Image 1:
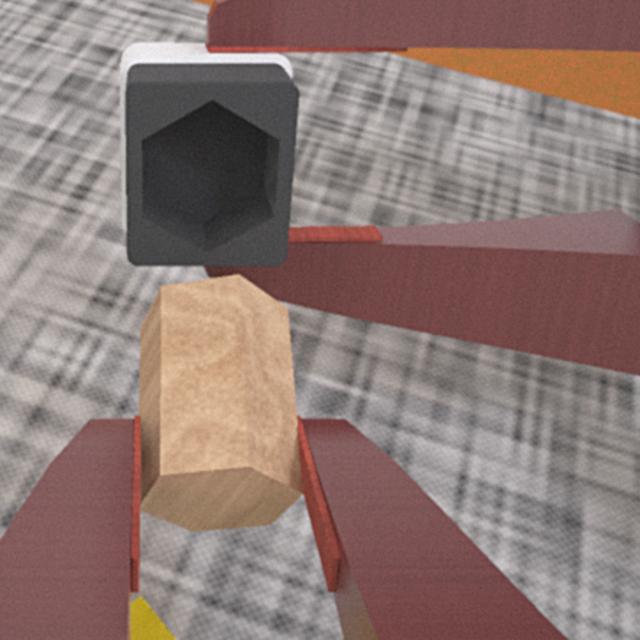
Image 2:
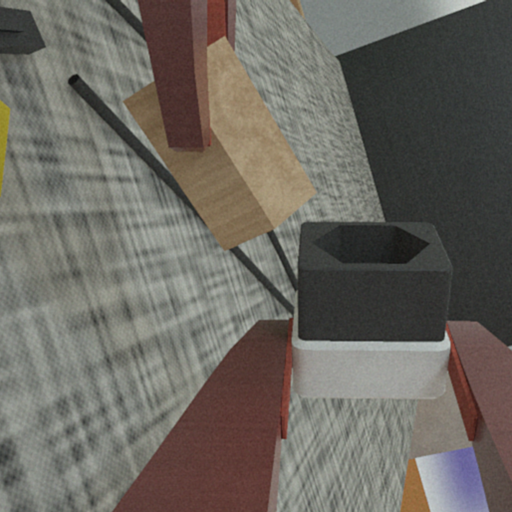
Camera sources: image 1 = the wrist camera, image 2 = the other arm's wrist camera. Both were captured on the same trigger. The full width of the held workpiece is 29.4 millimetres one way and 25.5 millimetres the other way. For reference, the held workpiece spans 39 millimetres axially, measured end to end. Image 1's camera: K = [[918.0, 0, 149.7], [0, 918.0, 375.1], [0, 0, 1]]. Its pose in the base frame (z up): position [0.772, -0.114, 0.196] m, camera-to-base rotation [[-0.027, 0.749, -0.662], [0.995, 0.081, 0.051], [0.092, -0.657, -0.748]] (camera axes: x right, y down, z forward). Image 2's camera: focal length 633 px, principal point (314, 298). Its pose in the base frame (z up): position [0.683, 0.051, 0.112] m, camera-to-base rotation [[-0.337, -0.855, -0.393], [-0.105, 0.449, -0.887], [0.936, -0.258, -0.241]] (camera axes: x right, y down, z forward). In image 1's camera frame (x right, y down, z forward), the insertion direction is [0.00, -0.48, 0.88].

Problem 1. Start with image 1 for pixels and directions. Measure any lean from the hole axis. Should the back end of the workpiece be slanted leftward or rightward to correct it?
It should be slanted rightward.
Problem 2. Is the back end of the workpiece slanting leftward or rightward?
It slants leftward.
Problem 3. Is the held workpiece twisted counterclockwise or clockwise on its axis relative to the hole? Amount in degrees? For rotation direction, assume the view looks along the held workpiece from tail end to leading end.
Clockwise, 16°
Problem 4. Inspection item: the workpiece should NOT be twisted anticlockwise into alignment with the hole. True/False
False
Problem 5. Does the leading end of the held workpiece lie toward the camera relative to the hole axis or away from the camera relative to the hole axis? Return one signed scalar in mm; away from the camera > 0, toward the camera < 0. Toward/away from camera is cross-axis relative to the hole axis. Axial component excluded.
25.5
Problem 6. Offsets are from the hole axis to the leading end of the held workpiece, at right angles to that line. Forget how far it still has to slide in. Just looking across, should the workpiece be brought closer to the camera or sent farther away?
closer
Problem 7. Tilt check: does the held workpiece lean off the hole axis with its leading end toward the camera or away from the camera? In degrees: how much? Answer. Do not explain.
Toward, 30°
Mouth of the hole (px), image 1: (209, 179)
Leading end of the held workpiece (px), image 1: (212, 318)
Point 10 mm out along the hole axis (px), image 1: (212, 195)
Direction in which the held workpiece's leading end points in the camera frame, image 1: [0.01, -0.85, 0.52]
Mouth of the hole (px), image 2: (370, 243)
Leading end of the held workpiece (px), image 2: (266, 215)
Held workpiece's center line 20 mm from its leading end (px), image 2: (221, 143)
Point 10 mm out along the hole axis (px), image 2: (372, 204)
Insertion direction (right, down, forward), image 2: [0.00, 0.89, 0.45]
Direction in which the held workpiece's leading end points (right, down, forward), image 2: [0.50, 0.78, 0.38]
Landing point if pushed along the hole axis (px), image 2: (267, 243)
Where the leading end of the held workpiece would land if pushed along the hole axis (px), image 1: (210, 303)
